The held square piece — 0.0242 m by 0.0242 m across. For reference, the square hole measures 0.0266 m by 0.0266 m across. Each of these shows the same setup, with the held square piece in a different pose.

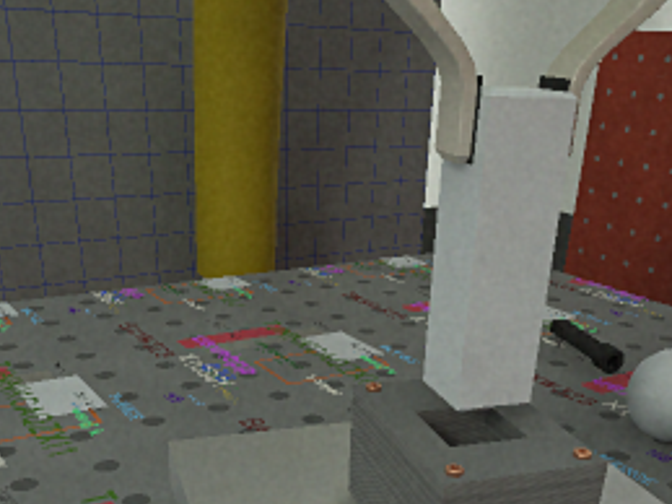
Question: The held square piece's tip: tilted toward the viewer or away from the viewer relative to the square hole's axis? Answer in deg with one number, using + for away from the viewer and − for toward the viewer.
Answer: 0
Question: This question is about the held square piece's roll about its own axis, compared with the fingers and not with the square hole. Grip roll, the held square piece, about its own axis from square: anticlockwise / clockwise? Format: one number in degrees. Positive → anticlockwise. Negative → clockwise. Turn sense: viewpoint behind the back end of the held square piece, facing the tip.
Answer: -1
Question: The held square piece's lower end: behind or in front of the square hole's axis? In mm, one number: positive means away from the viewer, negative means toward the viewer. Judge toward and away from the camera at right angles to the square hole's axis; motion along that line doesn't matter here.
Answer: 0
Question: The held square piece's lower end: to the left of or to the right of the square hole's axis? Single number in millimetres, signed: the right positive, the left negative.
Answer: 0
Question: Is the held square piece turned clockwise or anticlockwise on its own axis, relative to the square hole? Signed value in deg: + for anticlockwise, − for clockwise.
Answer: 0

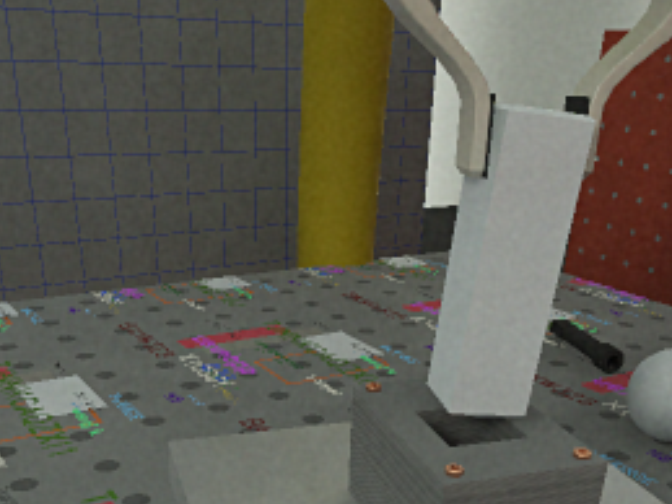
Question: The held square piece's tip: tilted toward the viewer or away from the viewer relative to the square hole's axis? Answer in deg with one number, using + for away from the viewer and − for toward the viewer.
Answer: -2
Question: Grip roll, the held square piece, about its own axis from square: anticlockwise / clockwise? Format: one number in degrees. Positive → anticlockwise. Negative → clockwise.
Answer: 0
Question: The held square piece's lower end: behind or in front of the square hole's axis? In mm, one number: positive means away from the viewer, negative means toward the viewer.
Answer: 3
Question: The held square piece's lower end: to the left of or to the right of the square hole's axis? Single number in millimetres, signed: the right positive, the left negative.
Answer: 0
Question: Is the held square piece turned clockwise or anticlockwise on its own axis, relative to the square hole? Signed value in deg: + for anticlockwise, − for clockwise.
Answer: -8
